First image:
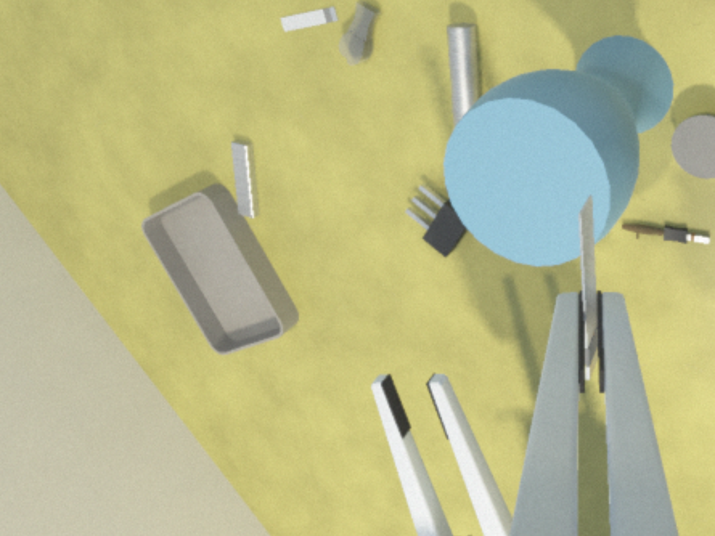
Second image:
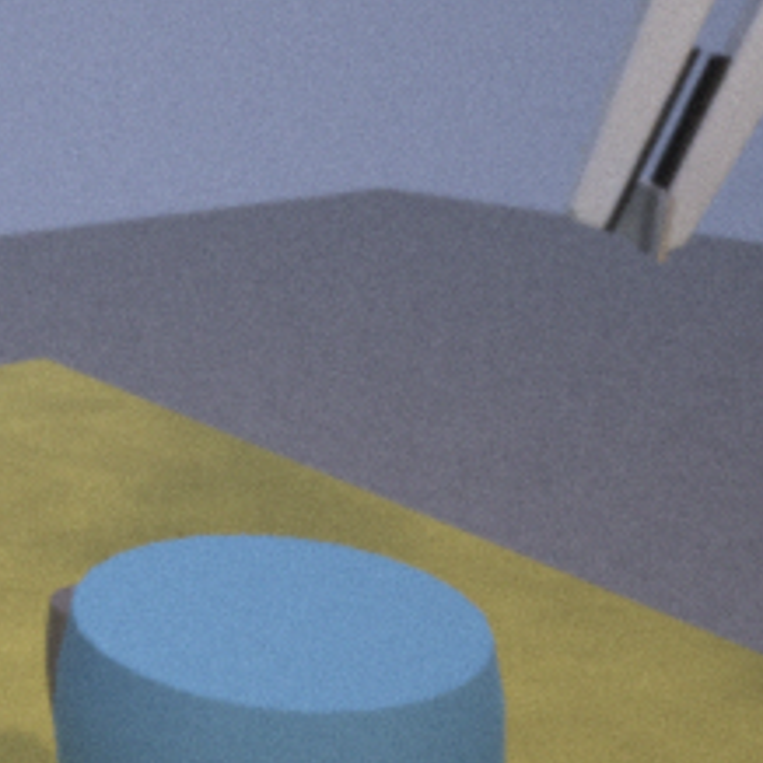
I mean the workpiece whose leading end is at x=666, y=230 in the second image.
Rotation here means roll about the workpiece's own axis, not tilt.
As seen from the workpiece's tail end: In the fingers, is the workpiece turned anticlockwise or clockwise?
clockwise

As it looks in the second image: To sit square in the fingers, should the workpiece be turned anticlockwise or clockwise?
clockwise

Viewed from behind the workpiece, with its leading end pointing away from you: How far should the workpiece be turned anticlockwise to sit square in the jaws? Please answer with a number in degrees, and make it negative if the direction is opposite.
+17
